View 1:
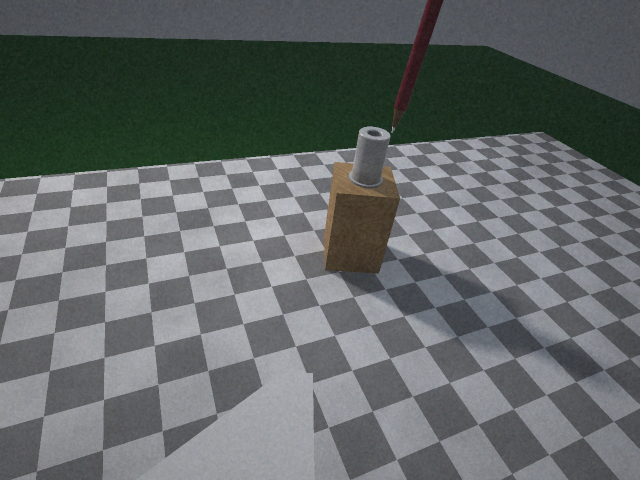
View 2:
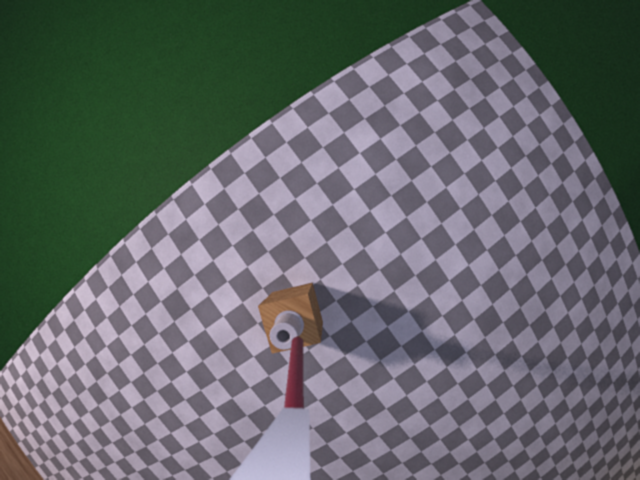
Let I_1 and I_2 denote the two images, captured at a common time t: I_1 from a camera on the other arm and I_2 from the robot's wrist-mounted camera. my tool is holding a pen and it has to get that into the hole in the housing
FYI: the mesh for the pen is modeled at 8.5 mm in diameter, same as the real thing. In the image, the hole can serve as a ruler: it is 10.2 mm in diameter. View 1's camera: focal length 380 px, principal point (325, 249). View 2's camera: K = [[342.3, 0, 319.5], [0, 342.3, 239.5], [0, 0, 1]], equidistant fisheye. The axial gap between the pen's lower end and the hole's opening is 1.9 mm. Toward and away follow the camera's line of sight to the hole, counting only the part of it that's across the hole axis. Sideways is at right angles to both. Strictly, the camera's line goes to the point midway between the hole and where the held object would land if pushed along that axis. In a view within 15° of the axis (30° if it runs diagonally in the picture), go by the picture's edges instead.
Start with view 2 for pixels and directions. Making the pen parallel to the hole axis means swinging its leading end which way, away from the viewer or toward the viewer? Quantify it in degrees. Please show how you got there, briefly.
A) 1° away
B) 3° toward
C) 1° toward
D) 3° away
Leading end at (297, 335)
50 mm back along its center line: (296, 357)
If it were straight, that would be at (290, 358)
The difference has a component of 3.6 px toward the viewer
At about 1.48 px/mm, that's 3.6 / 1.48 = 2.4 mm
Its rear end leans asin(2.4 / 50) = 3° that way, so its leading end points away from the viewer
So: B
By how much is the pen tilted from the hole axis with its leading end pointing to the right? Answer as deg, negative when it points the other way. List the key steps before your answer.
Leading end at (297, 335)
50 mm back along its center line: (296, 357)
If it were straight, that would be at (290, 358)
The difference has a component of 5.6 px to the right
At about 1.62 px/mm, that's 5.6 / 1.62 = 3.5 mm
Its rear end leans asin(3.5 / 50) = 4° that way, so its leading end points to the left
So: -4
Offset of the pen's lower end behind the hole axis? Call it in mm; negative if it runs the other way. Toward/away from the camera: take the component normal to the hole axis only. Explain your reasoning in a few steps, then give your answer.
View 2: leading end at (297, 335), hole at (283, 336)
View 1: leading end at (392, 132), hole at (375, 133)
Let g be the gap along the axis, d the offset away from view 2's camera, and s the offset to the right in view 2
s ≈ 9.9 mm
In view 2 it looks -5.3 mm out along the axis: 0.32 g + 0.95 d - 0.05 s = -5.3
In view 1 it looks 2.1 mm out along the axis: 0.92 g - 0.35 d - 0.16 s = 2.1
Solving: g = 1.8 mm, d = -5.7 mm
So: -5.7
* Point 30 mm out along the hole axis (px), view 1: (384, 87)
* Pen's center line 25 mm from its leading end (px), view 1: (404, 96)
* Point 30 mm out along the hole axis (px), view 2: (277, 349)
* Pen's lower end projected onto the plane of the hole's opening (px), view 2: (298, 335)
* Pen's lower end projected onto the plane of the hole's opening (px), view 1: (391, 135)
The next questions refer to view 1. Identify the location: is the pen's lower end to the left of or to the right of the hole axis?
Right
